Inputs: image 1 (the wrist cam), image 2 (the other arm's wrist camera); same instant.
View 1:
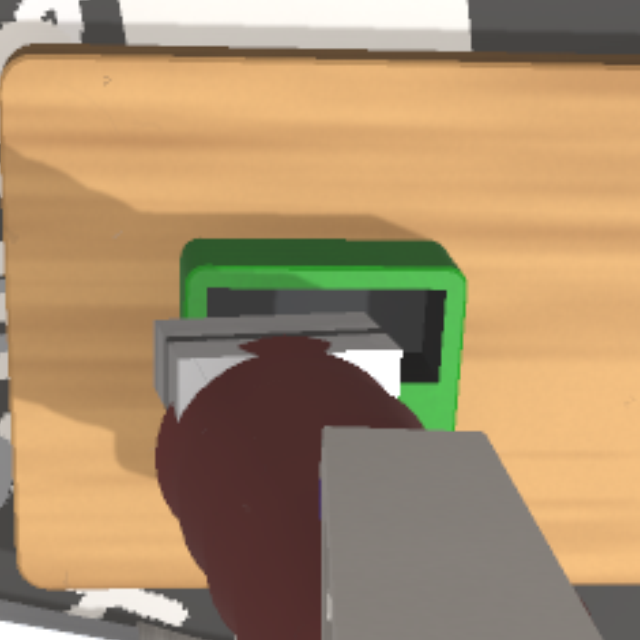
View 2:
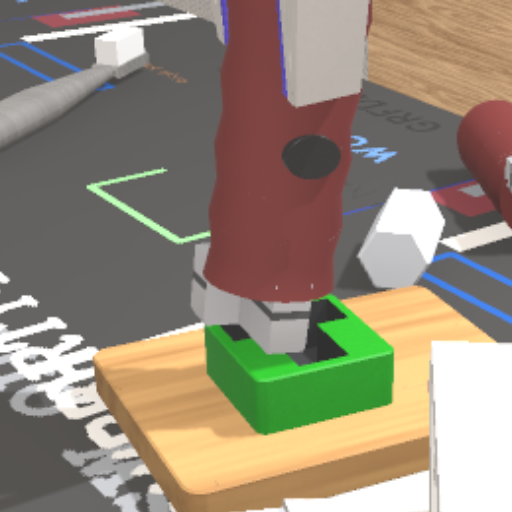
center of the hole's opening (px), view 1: [322, 403]
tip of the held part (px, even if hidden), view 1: [255, 414]
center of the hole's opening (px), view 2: [297, 334]
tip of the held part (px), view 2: [263, 330]
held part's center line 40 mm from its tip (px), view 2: [286, 125]
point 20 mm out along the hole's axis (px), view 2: [295, 239]
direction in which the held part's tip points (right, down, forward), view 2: [-0.15, 0.86, 0.49]
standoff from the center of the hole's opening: 2.5 mm
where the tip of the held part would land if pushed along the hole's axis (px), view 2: [263, 342]
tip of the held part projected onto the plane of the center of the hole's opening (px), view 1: [253, 406]

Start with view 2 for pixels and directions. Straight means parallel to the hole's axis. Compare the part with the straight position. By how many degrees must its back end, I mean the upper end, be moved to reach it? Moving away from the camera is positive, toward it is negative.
-3°

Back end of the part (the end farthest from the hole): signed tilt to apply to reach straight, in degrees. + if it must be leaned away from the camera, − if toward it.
-3°

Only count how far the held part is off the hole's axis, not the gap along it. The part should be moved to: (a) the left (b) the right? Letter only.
b

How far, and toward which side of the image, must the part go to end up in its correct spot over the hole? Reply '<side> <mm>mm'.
right 6.7mm

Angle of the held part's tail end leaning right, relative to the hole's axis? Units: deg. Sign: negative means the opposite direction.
+8

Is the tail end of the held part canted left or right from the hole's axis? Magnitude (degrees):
right, 8 deg

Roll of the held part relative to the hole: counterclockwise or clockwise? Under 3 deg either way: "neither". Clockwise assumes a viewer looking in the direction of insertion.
neither

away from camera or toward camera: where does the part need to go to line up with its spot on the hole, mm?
away from camera, 3.2 mm

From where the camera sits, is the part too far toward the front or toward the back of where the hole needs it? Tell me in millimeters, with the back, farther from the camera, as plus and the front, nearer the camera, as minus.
-3.2 mm

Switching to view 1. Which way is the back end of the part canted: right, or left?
It's canted right.
